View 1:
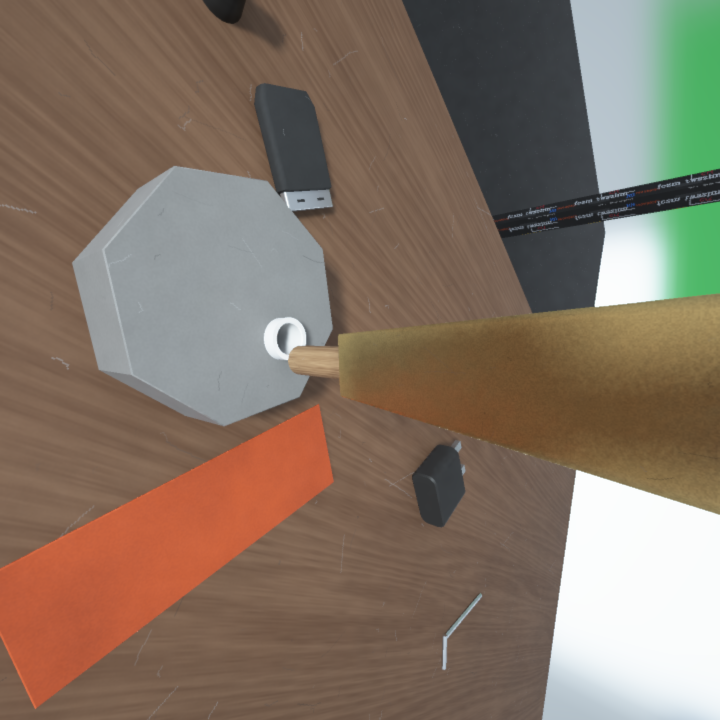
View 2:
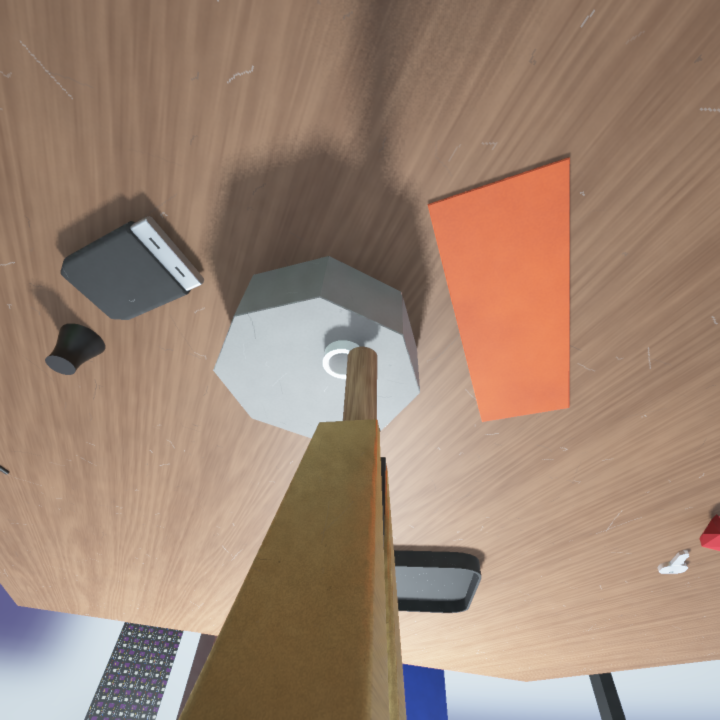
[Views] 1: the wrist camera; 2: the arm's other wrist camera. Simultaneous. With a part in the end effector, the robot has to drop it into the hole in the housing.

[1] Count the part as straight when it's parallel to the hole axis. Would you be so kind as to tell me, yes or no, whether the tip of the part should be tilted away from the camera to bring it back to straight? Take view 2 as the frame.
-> Yes

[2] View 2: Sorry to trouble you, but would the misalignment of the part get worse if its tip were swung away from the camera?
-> No

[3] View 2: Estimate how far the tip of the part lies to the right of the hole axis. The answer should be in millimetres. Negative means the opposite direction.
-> 6.7

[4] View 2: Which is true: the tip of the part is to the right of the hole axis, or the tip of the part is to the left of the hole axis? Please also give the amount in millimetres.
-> right, 6.7 mm

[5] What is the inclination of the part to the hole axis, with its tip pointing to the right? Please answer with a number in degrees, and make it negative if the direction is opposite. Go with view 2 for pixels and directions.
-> -1.4

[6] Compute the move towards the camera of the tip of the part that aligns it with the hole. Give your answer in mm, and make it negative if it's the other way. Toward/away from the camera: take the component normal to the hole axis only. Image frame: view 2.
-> -5.6

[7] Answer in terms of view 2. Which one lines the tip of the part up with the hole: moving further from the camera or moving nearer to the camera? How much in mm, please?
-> further, 5.6 mm
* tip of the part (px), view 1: (300,359)
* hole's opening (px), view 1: (290,338)
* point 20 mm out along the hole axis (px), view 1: (330,338)
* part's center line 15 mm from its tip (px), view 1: (326,362)
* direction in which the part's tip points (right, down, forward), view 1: [-0.71, -0.05, 0.71]
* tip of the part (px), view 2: (362,356)
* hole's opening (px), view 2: (343,364)
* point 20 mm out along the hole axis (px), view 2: (338,407)
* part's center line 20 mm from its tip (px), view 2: (360,403)
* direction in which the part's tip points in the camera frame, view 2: [0.04, -0.76, 0.65]
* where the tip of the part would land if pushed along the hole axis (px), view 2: (362,355)
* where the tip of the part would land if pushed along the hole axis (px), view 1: (299,359)

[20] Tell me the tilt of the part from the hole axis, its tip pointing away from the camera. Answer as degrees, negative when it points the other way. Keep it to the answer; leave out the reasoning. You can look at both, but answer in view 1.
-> 5.1

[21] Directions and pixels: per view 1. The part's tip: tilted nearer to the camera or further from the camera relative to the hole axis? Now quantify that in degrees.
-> further, 5.1°

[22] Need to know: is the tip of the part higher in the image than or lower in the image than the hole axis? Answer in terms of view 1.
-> lower

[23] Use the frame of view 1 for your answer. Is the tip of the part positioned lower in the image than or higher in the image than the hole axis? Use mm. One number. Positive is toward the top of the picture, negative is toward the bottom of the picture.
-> -7.5
